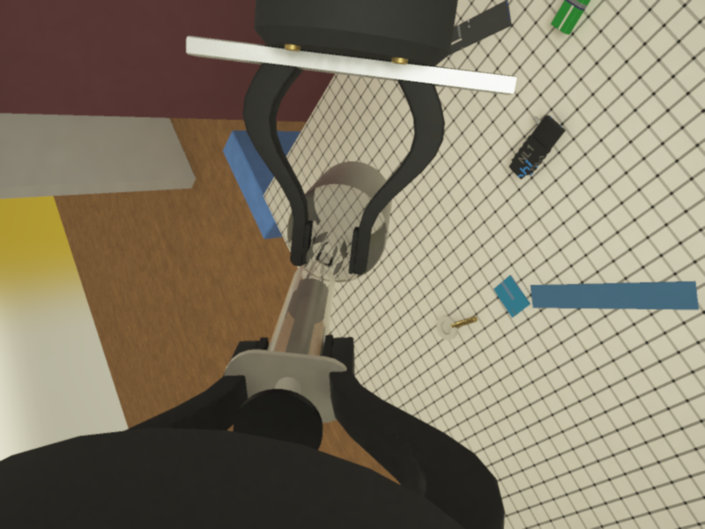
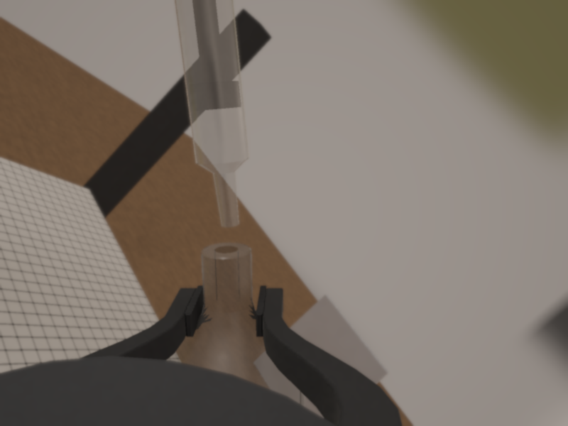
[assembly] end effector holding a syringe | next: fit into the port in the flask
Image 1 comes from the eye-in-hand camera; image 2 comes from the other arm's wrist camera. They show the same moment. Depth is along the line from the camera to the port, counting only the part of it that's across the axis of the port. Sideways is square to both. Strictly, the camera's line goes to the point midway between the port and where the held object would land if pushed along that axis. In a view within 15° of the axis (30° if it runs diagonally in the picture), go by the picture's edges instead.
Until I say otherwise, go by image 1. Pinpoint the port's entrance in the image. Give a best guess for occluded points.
(324, 260)
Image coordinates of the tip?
(317, 266)
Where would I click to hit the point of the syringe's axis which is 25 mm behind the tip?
(311, 292)
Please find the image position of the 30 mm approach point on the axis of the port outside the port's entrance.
(309, 290)
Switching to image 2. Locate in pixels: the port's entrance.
(226, 249)
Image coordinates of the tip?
(230, 224)
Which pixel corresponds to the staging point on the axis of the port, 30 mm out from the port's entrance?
(222, 131)
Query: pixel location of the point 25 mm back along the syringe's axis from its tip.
(218, 125)
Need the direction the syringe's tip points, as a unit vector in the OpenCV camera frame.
[0.08, 0.97, 0.24]
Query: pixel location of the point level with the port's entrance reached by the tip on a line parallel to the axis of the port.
(231, 249)
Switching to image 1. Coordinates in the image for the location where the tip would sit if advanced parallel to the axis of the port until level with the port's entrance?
(320, 260)
